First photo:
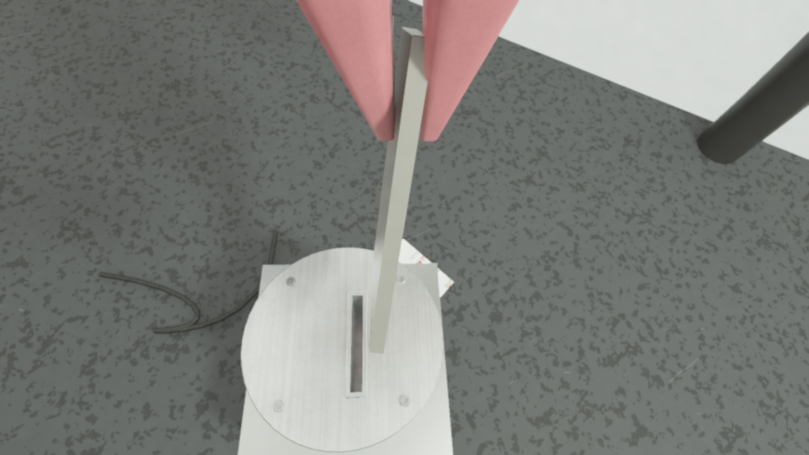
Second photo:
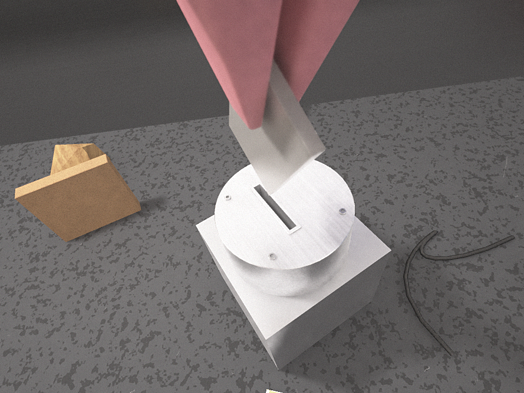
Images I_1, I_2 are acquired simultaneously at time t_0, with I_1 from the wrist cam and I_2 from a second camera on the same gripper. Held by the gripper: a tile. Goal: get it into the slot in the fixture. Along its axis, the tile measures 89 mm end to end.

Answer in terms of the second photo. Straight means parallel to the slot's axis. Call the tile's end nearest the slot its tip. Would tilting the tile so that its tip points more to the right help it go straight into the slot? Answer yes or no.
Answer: yes
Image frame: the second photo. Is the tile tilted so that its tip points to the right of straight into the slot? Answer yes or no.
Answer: no
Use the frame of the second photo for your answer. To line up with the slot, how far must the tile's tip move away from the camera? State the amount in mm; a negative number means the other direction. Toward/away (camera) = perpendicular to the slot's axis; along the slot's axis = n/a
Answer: +5.2
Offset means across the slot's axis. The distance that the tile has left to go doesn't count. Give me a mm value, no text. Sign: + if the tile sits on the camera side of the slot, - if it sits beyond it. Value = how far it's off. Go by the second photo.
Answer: 5.2
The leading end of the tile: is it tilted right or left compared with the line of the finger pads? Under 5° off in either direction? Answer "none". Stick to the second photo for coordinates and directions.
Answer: Right
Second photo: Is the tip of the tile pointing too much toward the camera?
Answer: No
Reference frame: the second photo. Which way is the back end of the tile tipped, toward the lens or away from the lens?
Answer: Toward the lens
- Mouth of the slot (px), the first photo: (356, 341)
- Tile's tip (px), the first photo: (376, 307)
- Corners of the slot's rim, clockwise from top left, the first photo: (352, 295), (363, 295), (362, 392), (349, 392)
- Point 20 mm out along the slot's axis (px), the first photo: (355, 331)
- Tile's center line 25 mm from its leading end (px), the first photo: (385, 247)
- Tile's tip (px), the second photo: (252, 158)
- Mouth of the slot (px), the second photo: (273, 205)
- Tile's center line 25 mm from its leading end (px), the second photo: (256, 146)
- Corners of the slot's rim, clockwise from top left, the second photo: (253, 187), (259, 183), (296, 225), (289, 230)
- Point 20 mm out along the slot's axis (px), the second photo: (270, 186)
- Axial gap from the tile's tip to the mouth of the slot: 51.8 mm
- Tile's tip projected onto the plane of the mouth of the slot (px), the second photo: (263, 213)
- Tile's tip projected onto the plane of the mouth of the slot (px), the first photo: (376, 337)
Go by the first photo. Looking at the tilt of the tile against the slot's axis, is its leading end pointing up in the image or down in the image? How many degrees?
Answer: 34° down
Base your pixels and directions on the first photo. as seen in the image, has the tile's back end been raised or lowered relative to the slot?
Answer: it's been raised.
